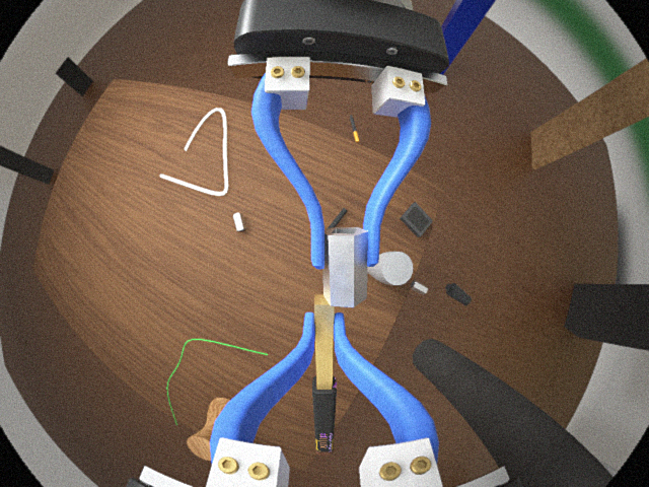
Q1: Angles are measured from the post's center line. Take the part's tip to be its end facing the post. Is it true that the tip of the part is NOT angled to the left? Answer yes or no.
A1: yes
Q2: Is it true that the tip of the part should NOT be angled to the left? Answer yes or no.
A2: no
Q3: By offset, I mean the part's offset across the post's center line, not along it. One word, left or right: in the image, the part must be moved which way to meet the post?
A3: left
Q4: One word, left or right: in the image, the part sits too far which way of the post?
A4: right
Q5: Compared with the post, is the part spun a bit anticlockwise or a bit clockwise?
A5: clockwise
